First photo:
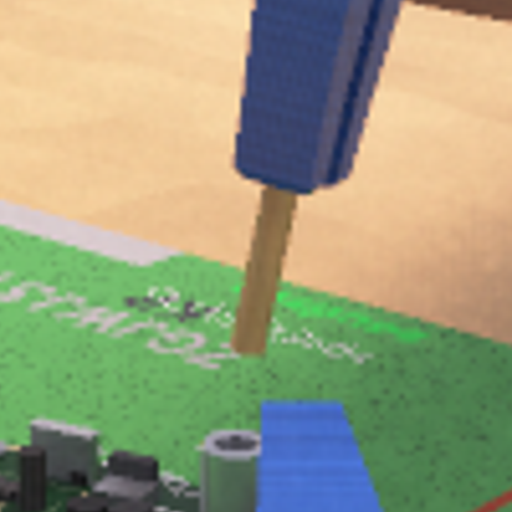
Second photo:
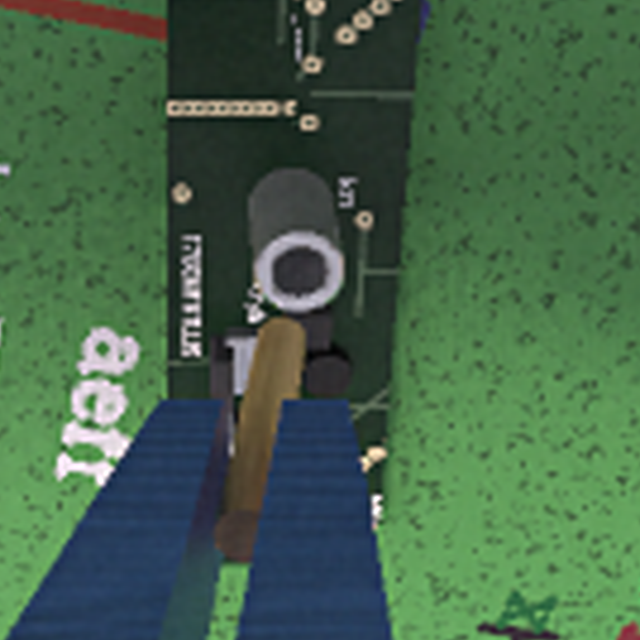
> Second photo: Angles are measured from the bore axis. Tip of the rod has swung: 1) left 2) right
2
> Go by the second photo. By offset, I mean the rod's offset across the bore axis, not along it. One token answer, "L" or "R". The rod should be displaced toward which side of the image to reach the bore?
R
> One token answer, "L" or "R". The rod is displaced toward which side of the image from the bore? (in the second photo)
L
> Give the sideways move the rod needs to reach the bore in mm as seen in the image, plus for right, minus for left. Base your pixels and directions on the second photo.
+3 mm
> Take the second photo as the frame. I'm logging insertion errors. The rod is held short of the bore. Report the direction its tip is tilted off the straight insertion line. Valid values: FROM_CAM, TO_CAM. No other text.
FROM_CAM
